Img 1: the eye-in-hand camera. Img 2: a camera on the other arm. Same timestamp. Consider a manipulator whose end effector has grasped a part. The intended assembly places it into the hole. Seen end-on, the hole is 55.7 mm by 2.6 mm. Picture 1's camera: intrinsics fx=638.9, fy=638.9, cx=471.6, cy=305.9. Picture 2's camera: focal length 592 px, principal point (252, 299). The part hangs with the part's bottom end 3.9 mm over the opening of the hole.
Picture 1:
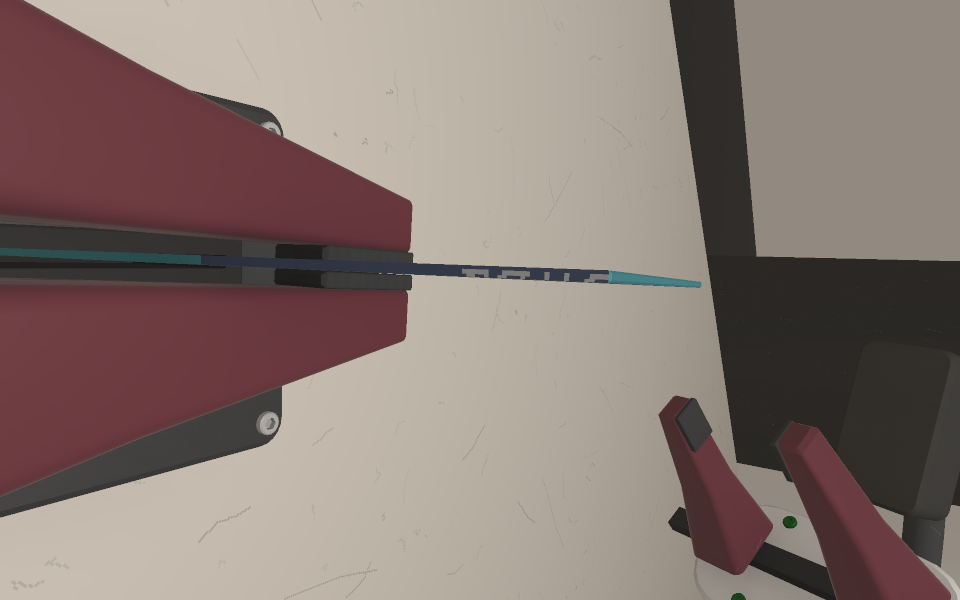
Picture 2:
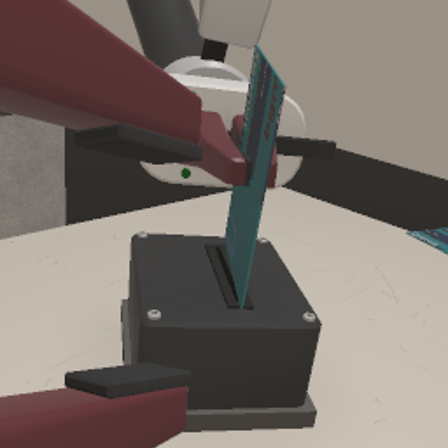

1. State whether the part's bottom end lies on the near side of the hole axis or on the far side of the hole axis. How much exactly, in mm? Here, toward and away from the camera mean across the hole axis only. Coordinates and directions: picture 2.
9 mm to the near side

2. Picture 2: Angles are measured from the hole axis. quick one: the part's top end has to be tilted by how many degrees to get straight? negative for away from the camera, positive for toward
-8°

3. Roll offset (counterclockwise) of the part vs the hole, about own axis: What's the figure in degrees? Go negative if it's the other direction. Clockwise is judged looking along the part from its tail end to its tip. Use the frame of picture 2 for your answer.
-2

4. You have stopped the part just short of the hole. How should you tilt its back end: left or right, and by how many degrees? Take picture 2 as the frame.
Left, 2°

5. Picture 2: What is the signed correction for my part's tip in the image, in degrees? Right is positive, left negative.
2°
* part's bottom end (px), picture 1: (141, 259)
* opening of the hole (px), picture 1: (72, 260)
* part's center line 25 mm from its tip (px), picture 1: (252, 264)
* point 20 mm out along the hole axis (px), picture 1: (139, 264)
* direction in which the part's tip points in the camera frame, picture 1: [-0.90, -0.06, 0.44]
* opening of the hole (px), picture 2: (227, 271)
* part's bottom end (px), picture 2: (232, 272)
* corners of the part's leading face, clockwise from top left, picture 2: (224, 241), (226, 242), (242, 308), (239, 308)
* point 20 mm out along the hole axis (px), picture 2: (232, 228)
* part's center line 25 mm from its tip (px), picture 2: (241, 220)
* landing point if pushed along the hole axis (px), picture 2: (231, 280)
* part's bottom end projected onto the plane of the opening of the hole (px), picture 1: (129, 258)

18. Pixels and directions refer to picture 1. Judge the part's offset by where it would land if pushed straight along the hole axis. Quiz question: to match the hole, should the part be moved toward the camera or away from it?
Toward it

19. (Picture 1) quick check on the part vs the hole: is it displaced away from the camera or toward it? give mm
away from the camera, 9 mm
